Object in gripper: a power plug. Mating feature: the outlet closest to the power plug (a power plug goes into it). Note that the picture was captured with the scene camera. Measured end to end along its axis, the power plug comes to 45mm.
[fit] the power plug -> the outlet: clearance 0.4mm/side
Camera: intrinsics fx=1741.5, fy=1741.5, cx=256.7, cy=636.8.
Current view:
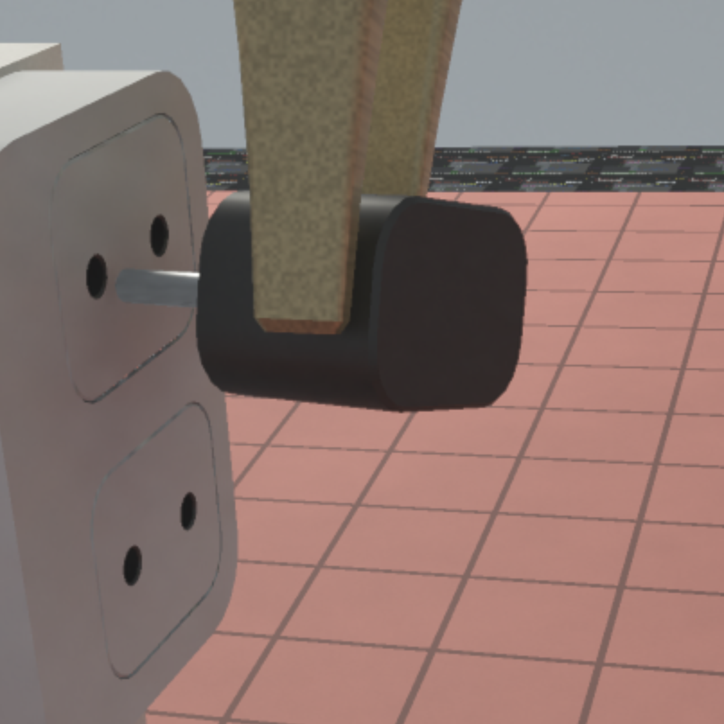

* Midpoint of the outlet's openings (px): (129, 255)
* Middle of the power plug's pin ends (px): (167, 287)
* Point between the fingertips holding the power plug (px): (340, 329)
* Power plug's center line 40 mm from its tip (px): (424, 305)
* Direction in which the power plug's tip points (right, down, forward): [-0.82, -0.17, 0.55]
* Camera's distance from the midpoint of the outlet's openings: 24.2 cm
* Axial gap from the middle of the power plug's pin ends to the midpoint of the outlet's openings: 5.2 mm
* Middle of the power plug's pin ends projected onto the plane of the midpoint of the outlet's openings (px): (133, 285)

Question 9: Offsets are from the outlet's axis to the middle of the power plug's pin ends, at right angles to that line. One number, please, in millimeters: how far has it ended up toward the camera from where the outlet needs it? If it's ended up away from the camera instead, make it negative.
-1.6 mm

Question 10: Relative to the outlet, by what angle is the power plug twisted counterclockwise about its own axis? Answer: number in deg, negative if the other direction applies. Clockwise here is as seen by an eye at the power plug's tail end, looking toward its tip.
-18

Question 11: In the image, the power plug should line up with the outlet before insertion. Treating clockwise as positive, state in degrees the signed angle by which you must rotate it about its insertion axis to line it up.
-18°

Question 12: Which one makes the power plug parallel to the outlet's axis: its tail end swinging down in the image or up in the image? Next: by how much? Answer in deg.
Up, 1°

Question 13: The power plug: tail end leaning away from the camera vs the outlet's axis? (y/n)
No
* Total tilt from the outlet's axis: 12°
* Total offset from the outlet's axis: 4.3 mm
